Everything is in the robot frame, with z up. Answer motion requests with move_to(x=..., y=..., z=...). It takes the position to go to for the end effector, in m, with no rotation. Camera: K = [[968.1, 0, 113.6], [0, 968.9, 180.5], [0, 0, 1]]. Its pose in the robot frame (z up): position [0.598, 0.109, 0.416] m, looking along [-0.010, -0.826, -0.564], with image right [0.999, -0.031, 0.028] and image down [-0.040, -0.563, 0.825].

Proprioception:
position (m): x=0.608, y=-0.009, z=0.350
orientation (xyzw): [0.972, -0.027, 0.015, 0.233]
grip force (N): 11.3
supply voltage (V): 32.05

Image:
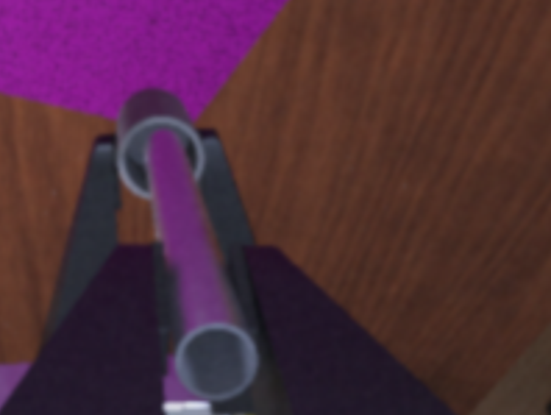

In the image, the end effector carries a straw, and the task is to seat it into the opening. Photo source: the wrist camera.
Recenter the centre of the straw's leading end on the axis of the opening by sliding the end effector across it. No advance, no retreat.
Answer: move_to(x=0.608, y=-0.012, z=0.353)
